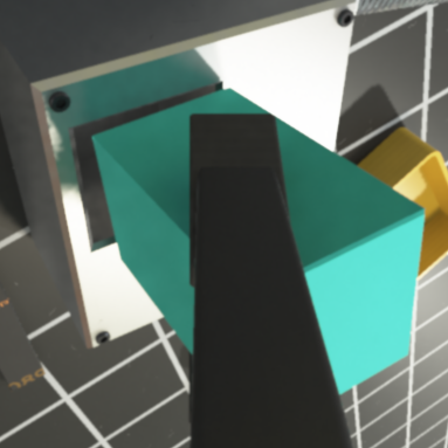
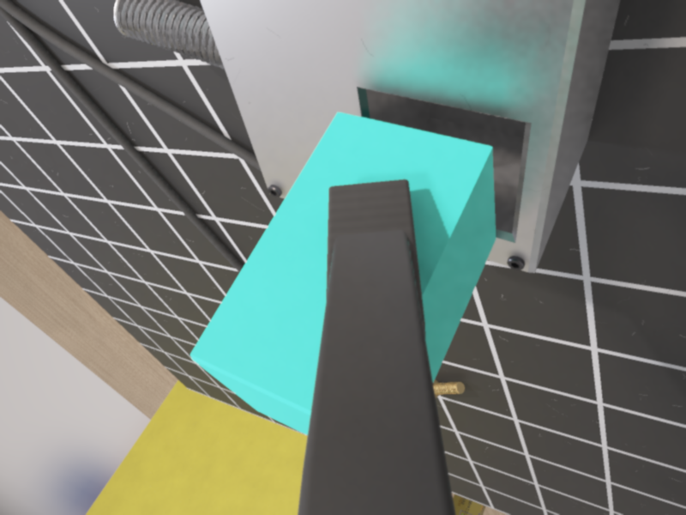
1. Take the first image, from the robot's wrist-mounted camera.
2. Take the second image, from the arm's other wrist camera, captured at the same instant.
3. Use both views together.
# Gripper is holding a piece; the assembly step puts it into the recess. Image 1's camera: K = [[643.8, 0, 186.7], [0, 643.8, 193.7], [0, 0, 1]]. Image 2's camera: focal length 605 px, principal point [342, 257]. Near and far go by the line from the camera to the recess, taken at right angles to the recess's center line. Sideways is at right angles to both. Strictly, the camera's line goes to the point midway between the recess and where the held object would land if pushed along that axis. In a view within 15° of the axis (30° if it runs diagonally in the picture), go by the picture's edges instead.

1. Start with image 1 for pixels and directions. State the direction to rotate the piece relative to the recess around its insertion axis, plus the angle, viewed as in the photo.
clockwise, 2°
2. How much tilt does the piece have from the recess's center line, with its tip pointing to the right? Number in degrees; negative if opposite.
-5
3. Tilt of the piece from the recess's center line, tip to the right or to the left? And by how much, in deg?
left, 5°
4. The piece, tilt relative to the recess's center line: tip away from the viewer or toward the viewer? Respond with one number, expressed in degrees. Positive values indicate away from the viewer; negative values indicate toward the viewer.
7
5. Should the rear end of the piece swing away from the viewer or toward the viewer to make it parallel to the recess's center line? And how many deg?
away, 7°
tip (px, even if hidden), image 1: [172, 174]
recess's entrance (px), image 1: [154, 170]
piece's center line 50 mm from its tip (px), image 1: [275, 270]
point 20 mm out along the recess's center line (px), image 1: [187, 211]
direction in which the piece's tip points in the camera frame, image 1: [-0.48, -0.45, 0.75]
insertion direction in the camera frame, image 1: [-0.47, -0.57, 0.67]
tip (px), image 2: [422, 177]
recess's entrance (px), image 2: [440, 169]
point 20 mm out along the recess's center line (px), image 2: [411, 222]
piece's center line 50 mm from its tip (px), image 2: [340, 336]
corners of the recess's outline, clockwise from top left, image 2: [363, 93], [523, 127], [510, 237], [379, 200]
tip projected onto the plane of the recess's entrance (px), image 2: [428, 166]
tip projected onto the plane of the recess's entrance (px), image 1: [165, 166]
